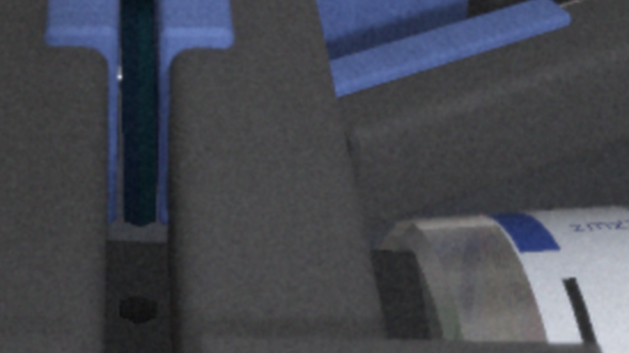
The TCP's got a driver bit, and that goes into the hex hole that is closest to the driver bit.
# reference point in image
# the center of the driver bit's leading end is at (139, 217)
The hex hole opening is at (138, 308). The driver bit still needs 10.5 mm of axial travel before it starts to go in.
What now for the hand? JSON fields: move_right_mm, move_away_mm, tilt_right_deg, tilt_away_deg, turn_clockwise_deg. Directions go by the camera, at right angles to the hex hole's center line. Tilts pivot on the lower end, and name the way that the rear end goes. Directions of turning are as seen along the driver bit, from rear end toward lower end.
{"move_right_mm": -0.1, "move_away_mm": -2.5, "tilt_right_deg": 1, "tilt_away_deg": -1, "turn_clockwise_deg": 2}
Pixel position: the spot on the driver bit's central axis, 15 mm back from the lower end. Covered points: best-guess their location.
(139, 101)
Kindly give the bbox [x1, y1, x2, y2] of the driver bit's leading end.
[123, 205, 156, 228]
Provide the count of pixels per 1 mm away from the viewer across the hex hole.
6.3
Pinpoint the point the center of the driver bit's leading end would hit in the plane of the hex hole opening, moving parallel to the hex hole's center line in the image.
(139, 292)
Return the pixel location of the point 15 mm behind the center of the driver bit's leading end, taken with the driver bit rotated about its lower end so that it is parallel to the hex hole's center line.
(141, 102)
